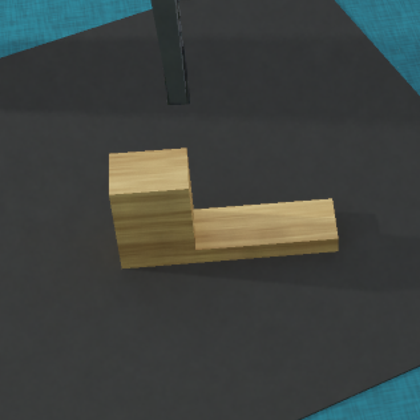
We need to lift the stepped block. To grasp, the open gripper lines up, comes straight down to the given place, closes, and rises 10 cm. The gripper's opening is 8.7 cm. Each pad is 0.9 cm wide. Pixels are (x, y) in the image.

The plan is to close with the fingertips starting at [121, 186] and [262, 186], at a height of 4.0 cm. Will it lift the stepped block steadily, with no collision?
No.
